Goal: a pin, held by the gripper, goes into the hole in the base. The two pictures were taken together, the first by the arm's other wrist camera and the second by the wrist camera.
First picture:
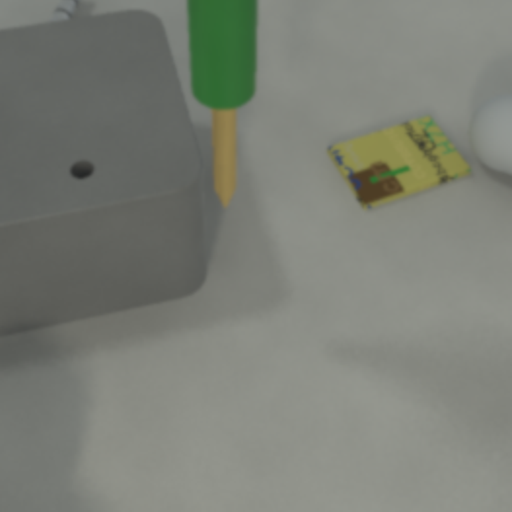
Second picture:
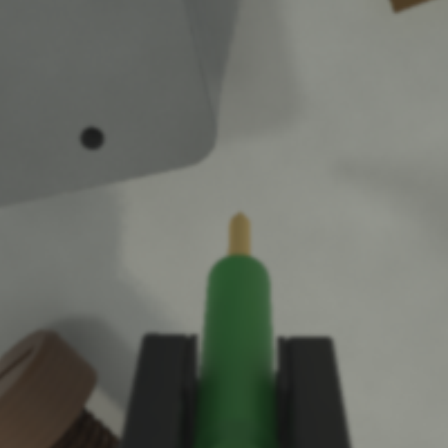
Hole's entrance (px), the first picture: [82, 169]
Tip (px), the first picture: [225, 206]
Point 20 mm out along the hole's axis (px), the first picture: [70, 109]
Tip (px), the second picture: [240, 212]
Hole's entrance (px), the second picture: [92, 138]
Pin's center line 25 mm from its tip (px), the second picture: [239, 259]
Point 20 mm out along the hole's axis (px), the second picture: [78, 168]
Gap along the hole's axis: 5.5 mm
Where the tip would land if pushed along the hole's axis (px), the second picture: [240, 203]
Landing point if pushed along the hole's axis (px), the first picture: [225, 221]
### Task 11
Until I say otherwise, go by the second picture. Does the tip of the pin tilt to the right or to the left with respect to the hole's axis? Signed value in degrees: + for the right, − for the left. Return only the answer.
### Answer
0
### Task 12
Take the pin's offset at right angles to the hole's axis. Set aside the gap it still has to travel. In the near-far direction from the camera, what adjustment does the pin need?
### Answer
Move it nearer the camera.
